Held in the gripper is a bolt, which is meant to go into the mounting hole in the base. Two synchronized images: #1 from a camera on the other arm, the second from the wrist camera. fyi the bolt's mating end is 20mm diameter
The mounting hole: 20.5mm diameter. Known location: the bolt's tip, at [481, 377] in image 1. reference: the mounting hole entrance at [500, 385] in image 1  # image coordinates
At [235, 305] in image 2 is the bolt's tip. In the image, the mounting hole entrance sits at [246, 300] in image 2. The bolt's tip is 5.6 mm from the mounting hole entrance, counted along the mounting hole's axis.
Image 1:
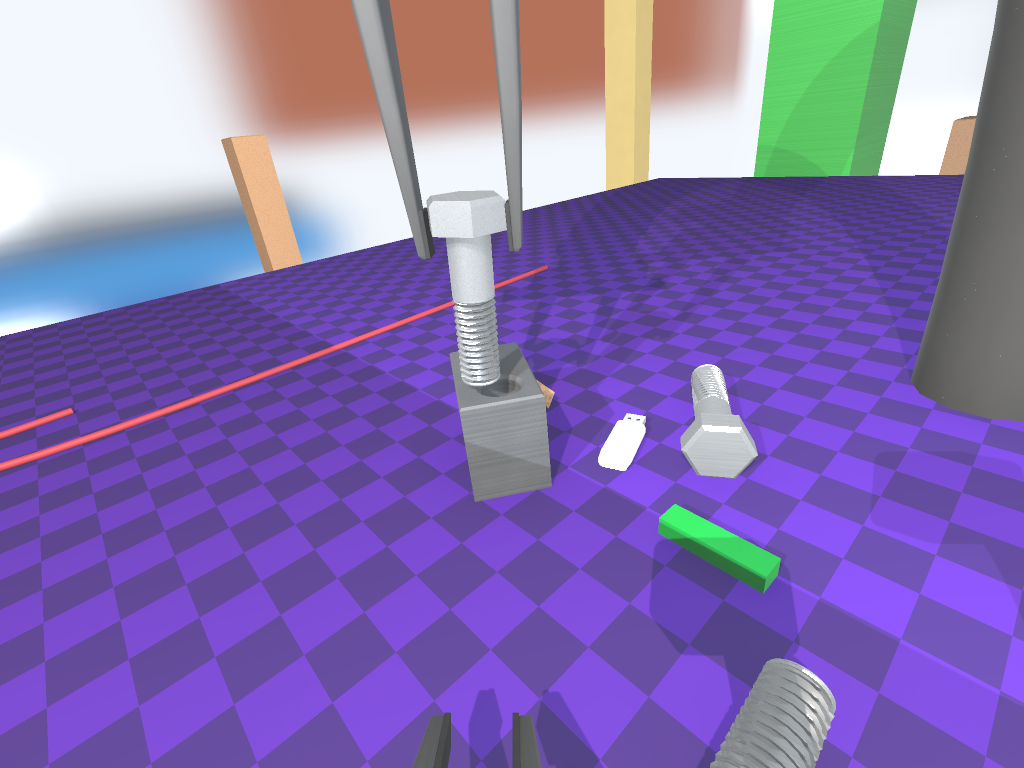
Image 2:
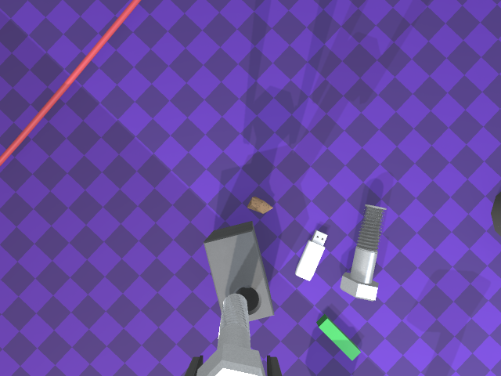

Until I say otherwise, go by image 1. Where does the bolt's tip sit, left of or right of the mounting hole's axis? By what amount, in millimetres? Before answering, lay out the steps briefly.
Tip at [481, 377], mounting hole at [500, 385]
Gap along the axis ≈ 5.6 mm
Pushed straight in, it lands at [482, 387]
Its miss has a component of 17.7 px left
Scale that way ≈ 1.98 px/mm
Offset = 17.7 / 1.98 = 8.9 mm
So: left, 8.9 mm
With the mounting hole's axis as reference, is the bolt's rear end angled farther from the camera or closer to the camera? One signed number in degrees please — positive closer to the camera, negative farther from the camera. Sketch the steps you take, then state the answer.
Tip at [481, 377]
50 mm back along its center line: [472, 279]
If it were straight, that would be at [467, 279]
The difference has a component of 1.0 px closer to the camera
At about 0.57 px/mm, that's 1.0 / 0.57 = 1.8 mm
Its rear end leans asin(1.8 / 50) = 2° that way, so its tip points farther from the camera
So: 2
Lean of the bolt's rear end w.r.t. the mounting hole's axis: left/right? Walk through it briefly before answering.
Tip at [481, 377]
50 mm back along its center line: [472, 279]
If it were straight, that would be at [467, 279]
The difference has a component of 5.0 px right
At about 2.22 px/mm, that's 5.0 / 2.22 = 2.3 mm
Its rear end leans asin(2.3 / 50) = 3° that way, so its tip points left
So: right
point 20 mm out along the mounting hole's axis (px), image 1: [495, 348]
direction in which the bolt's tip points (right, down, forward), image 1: [0.05, 0.87, 0.48]
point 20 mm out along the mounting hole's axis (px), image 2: [245, 312]
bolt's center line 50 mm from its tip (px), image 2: [234, 347]
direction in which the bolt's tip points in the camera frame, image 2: [-0.05, -0.02, 1.00]
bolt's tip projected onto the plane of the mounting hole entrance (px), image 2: [235, 302]
